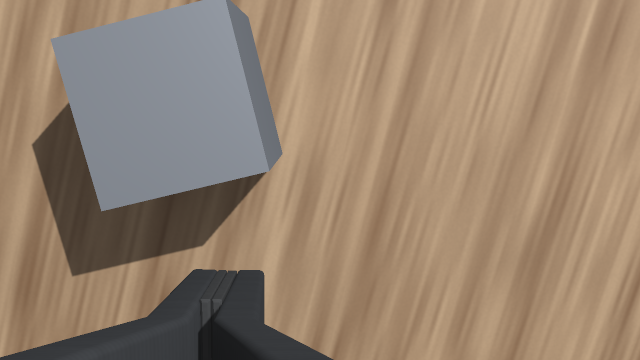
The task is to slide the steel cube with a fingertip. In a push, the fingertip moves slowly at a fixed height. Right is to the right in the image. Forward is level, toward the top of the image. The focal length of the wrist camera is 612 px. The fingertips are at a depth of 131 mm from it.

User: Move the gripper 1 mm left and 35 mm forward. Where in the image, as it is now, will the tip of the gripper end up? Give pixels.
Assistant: (220, 156)

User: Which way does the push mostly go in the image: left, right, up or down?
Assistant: up

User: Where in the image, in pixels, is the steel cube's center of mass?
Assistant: (182, 104)

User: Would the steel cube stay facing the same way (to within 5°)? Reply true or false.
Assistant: false

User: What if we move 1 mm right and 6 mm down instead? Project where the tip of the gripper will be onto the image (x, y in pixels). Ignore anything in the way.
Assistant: (237, 309)

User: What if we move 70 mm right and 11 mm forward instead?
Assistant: (560, 270)

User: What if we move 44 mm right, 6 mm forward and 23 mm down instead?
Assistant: (419, 262)

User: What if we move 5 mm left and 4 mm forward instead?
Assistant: (204, 299)
